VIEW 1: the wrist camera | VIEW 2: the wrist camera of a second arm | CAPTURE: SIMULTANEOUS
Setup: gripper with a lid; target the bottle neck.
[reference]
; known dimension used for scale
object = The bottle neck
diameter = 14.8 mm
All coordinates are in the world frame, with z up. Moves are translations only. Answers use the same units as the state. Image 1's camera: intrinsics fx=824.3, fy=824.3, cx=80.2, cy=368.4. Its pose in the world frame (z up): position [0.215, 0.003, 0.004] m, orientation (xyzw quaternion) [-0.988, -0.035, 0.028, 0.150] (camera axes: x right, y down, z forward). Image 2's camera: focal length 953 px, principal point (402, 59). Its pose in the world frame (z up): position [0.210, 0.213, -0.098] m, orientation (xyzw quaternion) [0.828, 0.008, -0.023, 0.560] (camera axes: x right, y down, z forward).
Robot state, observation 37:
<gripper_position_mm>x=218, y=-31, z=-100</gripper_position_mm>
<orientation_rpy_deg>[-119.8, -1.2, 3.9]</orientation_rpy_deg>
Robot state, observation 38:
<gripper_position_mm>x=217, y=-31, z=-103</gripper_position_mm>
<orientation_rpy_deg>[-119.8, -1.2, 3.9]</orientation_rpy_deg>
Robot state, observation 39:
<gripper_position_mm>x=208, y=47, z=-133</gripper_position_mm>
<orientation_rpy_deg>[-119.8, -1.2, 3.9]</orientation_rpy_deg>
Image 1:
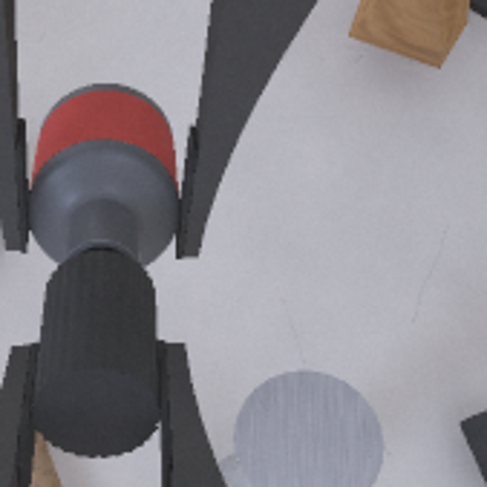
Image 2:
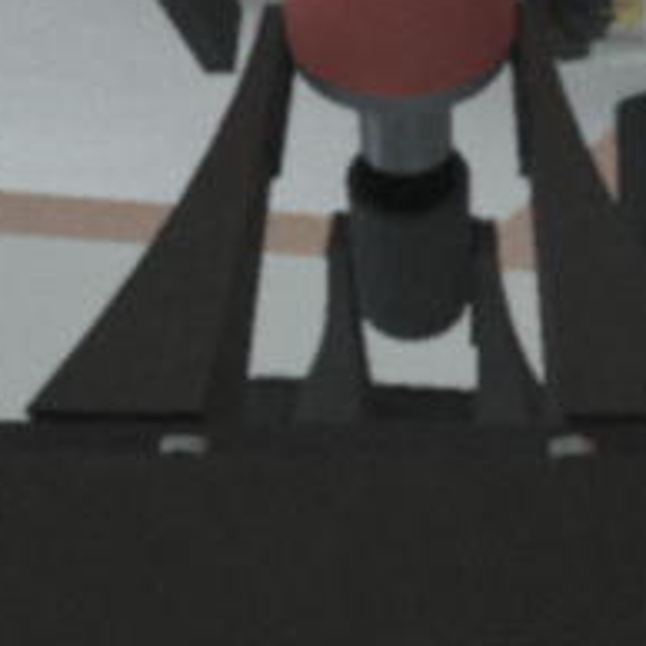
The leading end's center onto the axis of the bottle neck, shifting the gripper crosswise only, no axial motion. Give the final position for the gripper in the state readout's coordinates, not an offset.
x=208, y=47, z=-133
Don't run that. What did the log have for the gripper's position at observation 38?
x=217, y=-31, z=-103
